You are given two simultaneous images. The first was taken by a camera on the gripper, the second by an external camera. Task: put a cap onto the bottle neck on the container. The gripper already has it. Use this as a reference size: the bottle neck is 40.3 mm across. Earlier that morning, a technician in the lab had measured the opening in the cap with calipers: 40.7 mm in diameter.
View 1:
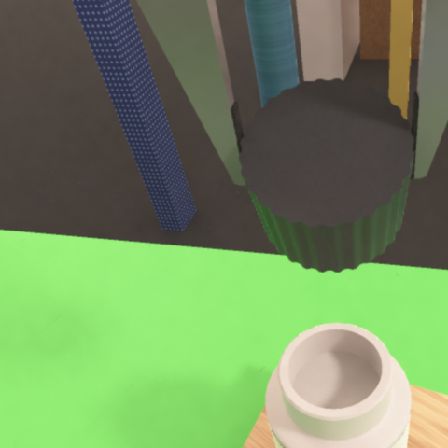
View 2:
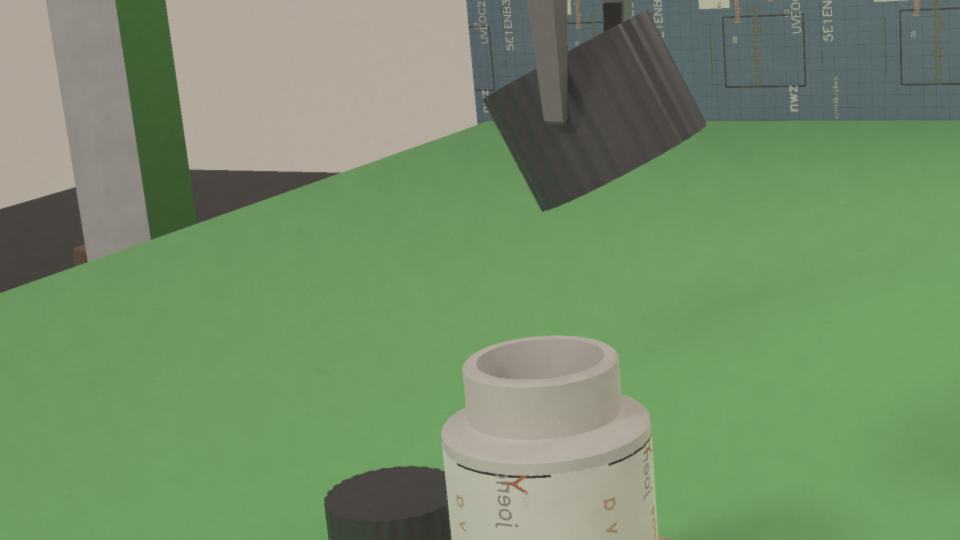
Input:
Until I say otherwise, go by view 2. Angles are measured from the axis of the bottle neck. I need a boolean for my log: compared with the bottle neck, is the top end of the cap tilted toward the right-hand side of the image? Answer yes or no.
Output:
no
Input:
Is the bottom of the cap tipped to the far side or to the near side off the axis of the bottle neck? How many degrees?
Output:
near side, 7.5°
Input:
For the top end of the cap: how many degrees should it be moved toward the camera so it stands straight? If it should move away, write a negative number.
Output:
+7.5°
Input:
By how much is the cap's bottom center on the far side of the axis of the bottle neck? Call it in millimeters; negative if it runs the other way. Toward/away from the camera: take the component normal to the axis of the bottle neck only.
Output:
-9.2
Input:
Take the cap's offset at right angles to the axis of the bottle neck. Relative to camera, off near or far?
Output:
Near
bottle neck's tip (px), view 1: (334, 366)
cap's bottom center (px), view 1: (332, 206)
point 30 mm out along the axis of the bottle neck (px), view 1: (329, 309)
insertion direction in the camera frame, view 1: [0.08, 0.71, 0.70]
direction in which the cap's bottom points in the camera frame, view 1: [0.09, 0.35, 0.93]
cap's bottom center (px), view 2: (623, 168)
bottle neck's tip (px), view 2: (539, 358)
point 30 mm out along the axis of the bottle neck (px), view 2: (530, 245)
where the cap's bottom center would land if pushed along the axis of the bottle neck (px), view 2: (636, 363)
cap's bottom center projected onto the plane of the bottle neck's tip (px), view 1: (339, 310)
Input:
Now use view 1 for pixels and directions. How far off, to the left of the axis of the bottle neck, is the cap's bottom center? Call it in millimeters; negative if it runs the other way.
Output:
-3.5
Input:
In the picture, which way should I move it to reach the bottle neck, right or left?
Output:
left
